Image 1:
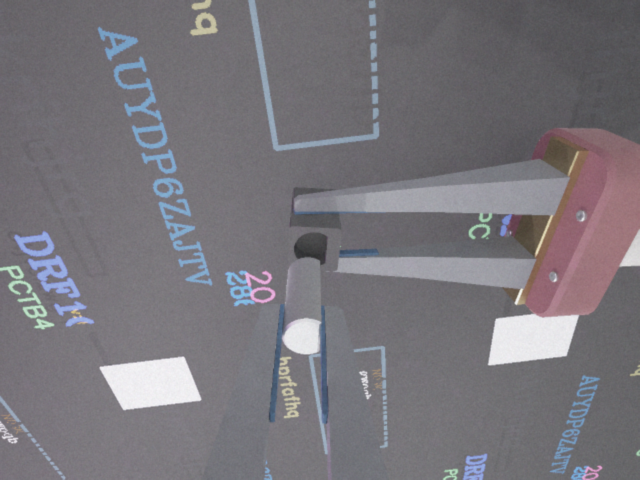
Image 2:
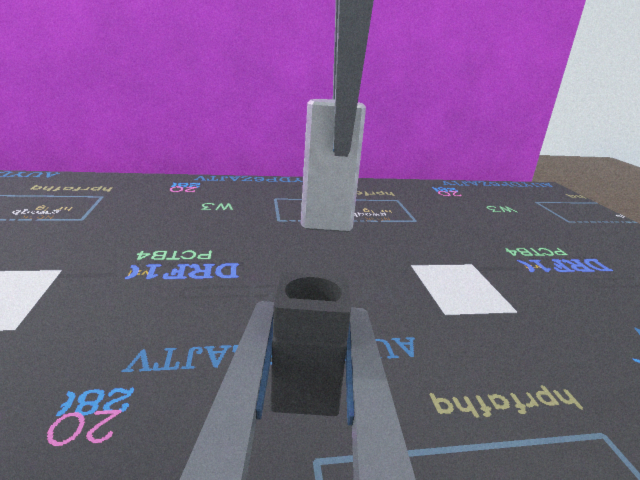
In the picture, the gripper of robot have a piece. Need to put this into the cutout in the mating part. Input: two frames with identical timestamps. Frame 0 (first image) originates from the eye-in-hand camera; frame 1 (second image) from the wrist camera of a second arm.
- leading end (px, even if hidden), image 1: (307, 272)
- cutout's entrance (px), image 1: (314, 249)
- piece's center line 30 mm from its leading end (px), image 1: (306, 327)
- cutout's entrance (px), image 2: (313, 290)
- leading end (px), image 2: (326, 226)
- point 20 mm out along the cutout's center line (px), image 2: (318, 229)
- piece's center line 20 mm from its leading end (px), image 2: (332, 158)
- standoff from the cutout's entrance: 0.0203 m
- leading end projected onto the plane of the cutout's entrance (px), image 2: (321, 287)
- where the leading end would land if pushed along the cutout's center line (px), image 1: (308, 244)

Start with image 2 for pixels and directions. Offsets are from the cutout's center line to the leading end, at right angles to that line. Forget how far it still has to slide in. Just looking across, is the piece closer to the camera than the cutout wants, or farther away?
farther away

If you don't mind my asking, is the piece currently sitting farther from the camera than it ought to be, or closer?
farther

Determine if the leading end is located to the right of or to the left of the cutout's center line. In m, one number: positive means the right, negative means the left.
+0.0024

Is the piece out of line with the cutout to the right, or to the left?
right

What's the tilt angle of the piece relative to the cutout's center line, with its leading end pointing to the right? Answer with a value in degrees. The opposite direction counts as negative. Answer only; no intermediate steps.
0.0
